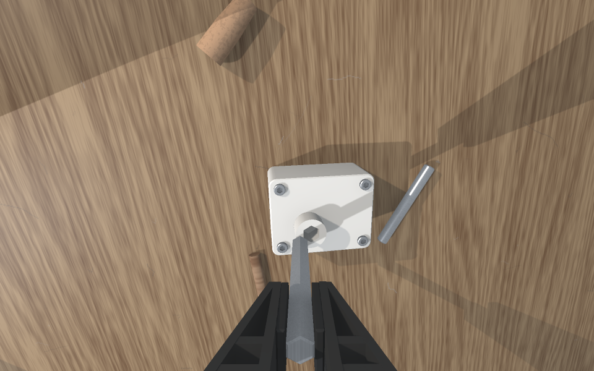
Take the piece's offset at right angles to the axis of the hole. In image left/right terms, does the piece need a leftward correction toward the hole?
No
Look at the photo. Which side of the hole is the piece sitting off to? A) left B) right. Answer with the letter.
A
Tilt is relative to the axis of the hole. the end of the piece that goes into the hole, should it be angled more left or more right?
left
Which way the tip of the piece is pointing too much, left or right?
It points too much to the right.
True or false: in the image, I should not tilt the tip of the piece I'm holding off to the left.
False
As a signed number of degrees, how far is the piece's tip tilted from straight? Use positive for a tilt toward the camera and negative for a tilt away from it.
-7.8°
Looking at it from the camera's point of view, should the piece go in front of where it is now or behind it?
front
